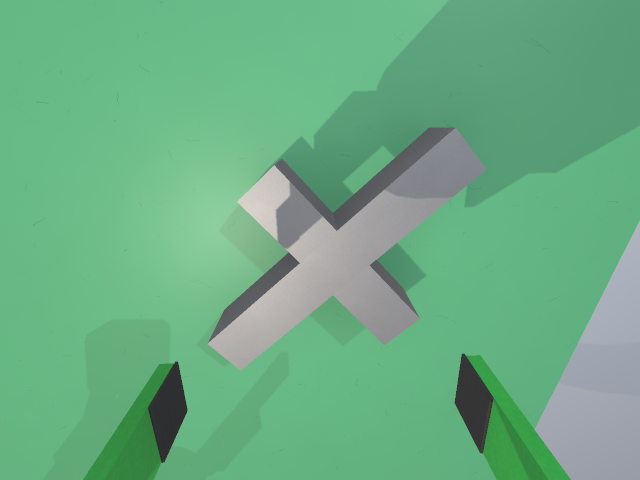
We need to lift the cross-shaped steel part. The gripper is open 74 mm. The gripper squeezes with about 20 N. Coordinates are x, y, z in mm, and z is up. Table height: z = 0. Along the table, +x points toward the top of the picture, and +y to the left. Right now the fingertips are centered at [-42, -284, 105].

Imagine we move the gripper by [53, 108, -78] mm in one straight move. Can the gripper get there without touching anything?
Yes

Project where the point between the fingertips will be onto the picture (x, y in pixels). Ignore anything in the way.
[72, 156]

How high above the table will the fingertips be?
27 mm
